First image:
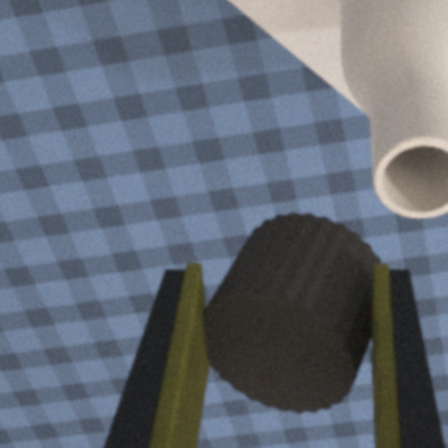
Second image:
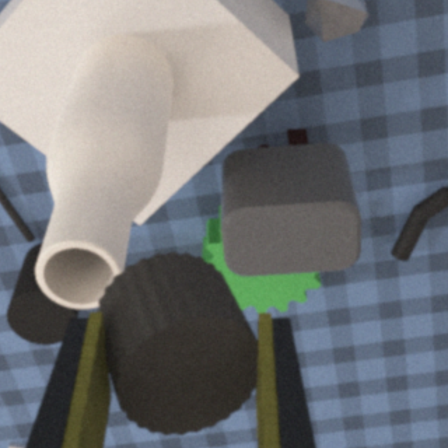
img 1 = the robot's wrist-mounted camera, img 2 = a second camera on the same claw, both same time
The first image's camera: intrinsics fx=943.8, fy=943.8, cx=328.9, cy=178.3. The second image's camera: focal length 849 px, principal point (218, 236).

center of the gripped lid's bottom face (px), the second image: (164, 310)

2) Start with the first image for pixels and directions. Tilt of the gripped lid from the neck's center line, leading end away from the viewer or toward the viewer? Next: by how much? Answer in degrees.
1° toward
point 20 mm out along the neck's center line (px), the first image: (433, 263)

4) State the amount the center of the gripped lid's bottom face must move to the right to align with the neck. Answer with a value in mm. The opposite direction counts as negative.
16.6

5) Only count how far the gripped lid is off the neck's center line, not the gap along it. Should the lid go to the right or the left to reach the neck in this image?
The right
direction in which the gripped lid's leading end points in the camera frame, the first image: [0.30, -0.57, 0.77]
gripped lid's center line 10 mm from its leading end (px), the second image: (179, 349)
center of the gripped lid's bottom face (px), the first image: (315, 273)

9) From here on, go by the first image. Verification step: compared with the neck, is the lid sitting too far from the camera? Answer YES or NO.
YES

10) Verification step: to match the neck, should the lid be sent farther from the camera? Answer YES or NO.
NO
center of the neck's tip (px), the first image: (422, 179)
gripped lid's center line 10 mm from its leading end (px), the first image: (291, 320)
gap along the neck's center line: 15.8 mm

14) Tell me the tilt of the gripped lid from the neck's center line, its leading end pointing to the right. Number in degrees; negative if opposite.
17
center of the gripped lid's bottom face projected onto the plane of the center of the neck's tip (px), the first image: (317, 207)
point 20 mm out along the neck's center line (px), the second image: (60, 353)
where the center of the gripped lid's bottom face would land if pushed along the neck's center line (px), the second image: (169, 252)
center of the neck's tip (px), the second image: (78, 276)

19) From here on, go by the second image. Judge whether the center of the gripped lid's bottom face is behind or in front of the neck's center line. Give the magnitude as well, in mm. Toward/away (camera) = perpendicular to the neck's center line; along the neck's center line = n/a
8.5 mm in front

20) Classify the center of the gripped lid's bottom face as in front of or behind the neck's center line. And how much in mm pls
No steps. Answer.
8.5 mm in front
